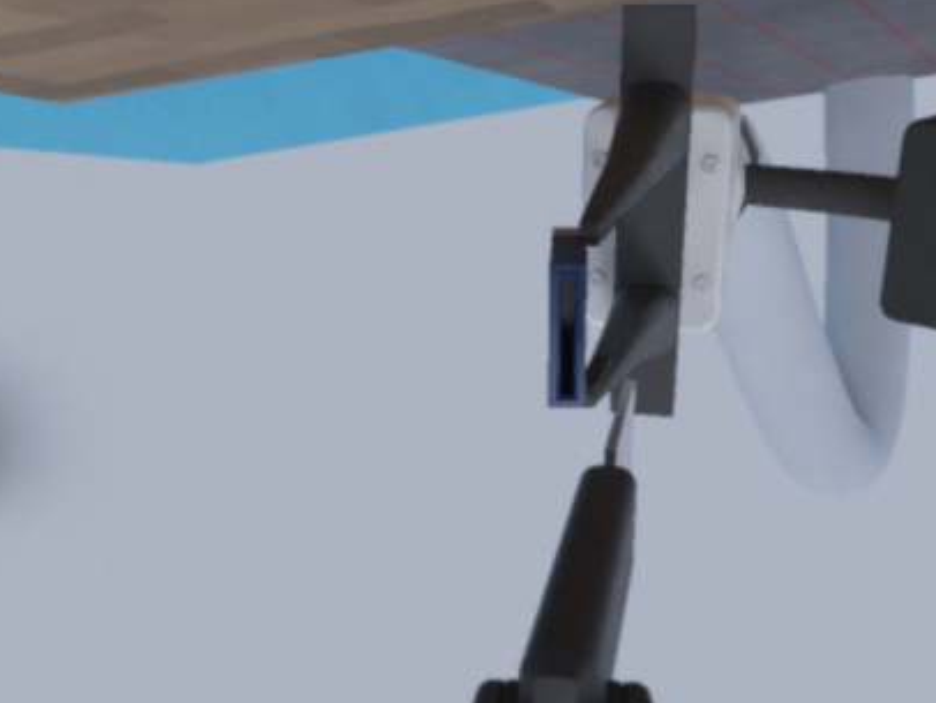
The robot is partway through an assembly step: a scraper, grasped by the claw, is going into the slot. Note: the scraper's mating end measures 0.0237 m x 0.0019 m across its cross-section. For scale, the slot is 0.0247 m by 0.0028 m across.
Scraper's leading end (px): (631, 425)
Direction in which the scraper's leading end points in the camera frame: [0.16, -0.43, 0.89]
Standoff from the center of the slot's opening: 10.6 mm
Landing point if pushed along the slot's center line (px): (628, 405)
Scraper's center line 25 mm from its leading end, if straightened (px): (637, 478)

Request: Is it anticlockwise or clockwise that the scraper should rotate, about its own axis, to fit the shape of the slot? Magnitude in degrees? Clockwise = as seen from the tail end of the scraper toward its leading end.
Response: 0°

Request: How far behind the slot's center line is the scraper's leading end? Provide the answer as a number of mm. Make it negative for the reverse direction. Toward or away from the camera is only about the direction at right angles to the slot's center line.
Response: +14.8

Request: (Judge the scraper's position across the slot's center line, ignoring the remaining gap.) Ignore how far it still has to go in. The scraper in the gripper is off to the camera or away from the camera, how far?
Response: Away from the camera, 14.8 mm.

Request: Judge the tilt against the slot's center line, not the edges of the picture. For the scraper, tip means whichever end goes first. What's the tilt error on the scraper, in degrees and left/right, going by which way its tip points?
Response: 8° right

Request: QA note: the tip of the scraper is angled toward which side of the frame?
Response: Right
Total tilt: 8°
